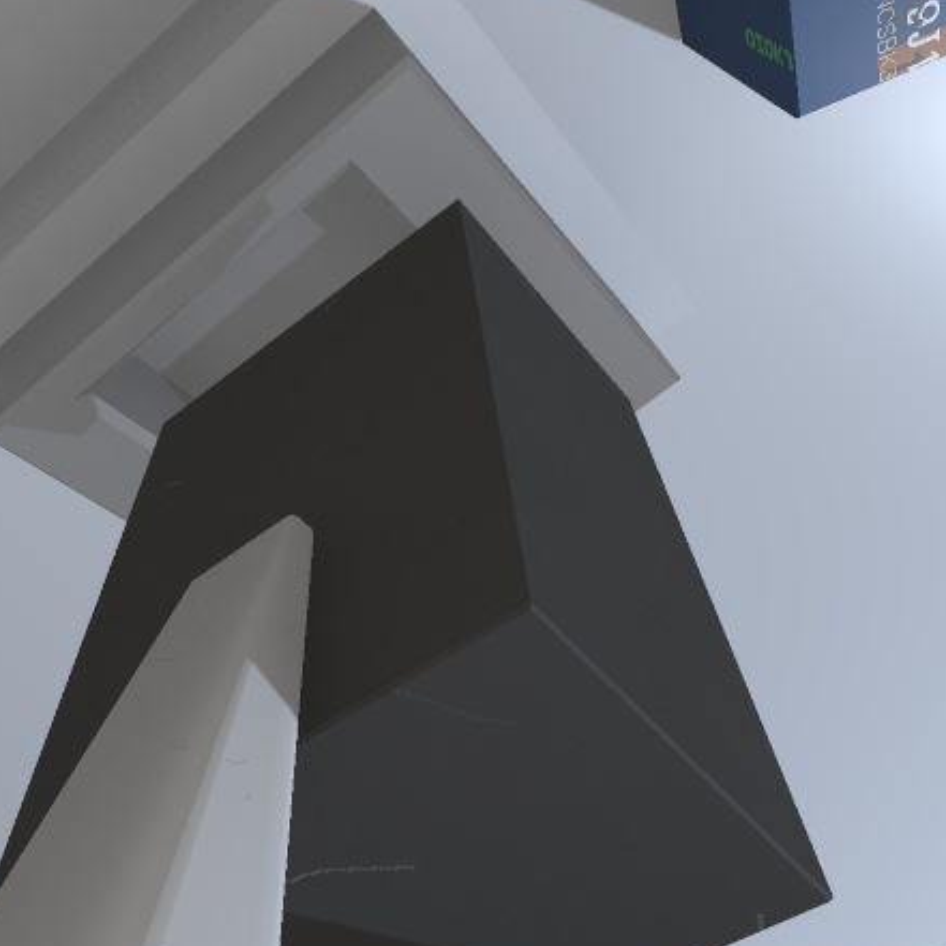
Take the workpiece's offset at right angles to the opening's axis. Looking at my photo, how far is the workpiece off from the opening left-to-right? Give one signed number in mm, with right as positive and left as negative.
+12.7 mm
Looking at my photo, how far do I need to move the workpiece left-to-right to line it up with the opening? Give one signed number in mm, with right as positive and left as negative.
-12.7 mm
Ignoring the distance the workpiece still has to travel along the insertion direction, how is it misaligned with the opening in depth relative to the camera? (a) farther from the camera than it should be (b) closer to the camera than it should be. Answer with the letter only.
b
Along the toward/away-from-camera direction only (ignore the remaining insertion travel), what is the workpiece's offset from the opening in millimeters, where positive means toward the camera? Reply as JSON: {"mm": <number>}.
{"mm": 7.1}
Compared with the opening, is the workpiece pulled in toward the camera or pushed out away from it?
Pulled in
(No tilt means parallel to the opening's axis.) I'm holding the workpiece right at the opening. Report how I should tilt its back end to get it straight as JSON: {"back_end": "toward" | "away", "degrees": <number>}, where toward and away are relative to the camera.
{"back_end": "away", "degrees": 8}
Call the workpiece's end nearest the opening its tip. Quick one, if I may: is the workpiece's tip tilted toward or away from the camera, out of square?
Away
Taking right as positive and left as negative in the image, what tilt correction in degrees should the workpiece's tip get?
-11°
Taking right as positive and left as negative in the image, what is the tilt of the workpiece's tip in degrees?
11°
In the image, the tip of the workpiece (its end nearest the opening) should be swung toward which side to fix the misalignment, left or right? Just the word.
left
